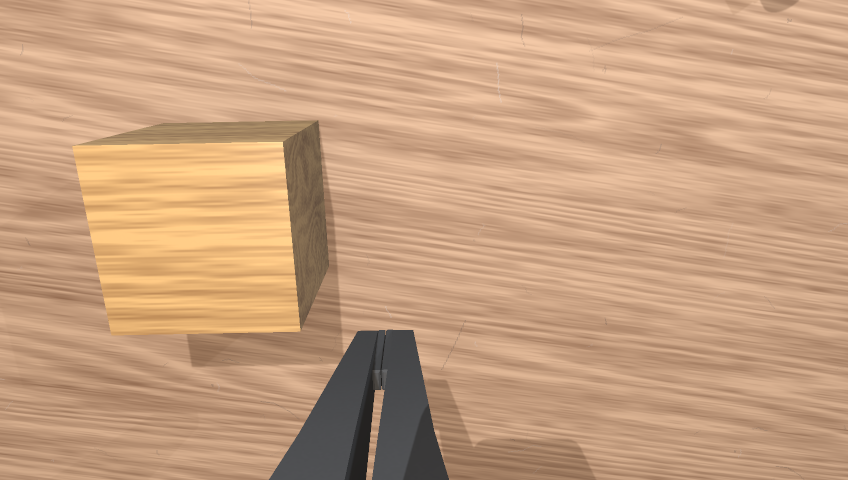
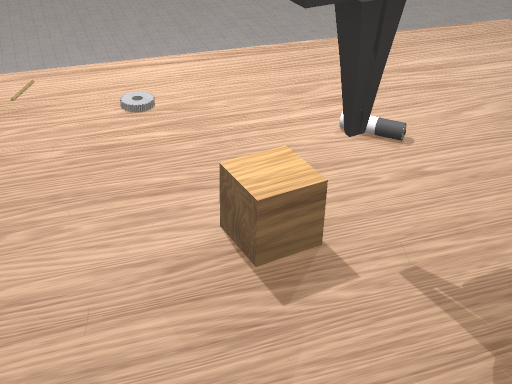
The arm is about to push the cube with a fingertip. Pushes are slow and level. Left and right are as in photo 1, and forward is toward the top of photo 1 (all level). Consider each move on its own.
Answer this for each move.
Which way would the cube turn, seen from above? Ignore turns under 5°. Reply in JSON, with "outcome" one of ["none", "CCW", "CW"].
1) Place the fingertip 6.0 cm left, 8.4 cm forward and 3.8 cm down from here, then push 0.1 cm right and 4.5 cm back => {"outcome": "none"}
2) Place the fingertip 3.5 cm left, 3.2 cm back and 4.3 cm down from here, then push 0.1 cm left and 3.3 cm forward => {"outcome": "CCW"}
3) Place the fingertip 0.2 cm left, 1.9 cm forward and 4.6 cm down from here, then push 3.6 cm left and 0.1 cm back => {"outcome": "none"}
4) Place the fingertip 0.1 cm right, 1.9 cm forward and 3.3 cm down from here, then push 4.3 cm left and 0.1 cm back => {"outcome": "none"}
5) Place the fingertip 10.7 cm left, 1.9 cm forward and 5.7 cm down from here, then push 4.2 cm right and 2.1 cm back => {"outcome": "CCW"}
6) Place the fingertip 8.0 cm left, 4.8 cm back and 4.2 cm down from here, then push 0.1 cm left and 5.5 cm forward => {"outcome": "CW"}
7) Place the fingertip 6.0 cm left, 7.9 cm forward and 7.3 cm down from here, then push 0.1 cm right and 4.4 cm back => {"outcome": "none"}
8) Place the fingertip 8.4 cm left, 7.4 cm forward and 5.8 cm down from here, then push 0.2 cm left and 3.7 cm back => {"outcome": "CCW"}
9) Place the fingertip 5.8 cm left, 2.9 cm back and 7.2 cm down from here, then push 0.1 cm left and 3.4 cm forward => {"outcome": "none"}
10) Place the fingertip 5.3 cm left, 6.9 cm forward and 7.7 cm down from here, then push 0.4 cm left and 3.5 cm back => {"outcome": "none"}
